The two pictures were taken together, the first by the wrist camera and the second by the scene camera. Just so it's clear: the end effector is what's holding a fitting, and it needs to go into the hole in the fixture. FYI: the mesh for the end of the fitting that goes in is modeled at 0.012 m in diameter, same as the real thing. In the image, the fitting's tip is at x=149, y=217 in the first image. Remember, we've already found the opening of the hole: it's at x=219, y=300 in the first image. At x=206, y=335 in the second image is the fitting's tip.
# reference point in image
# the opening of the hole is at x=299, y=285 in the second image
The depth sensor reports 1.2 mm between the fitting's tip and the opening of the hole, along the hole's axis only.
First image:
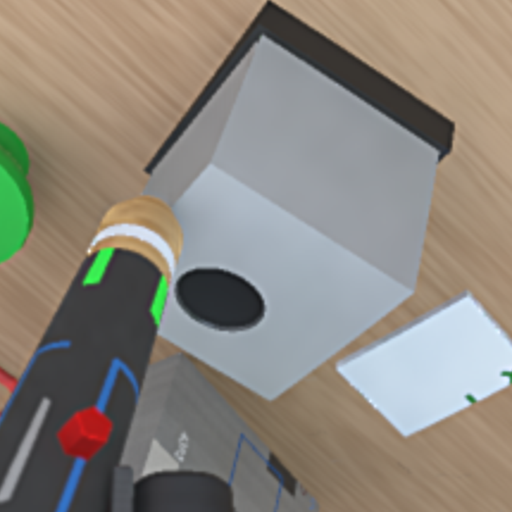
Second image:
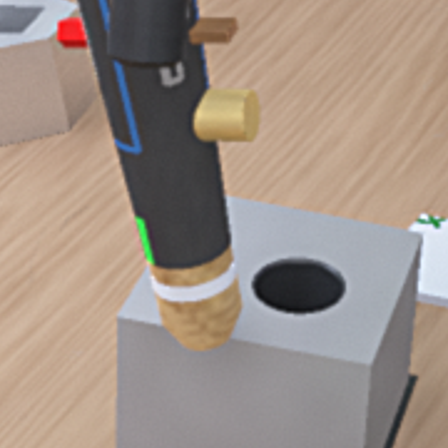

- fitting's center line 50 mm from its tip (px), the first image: x=47, y=469
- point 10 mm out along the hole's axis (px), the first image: x=201, y=349
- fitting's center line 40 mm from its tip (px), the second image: x=158, y=102
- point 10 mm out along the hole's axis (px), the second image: x=302, y=233
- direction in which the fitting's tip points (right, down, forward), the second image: [0.05, 0.87, 0.48]
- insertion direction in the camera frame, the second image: [-0.15, 0.86, 0.50]
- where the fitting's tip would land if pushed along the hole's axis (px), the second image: x=206, y=341
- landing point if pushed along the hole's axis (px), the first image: x=151, y=211
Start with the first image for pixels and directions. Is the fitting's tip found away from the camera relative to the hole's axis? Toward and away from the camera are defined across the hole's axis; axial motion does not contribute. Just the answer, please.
no
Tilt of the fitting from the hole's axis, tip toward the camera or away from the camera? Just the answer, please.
away
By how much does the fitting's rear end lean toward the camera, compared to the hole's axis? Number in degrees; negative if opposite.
11
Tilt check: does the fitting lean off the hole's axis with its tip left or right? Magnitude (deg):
left, 3 degrees
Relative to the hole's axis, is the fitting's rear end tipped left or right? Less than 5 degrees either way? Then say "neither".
neither
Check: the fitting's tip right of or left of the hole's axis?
left
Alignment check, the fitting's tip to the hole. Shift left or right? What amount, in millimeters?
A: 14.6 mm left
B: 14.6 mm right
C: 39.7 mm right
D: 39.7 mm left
B
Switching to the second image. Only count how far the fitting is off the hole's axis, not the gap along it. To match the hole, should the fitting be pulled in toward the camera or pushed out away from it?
Pushed out
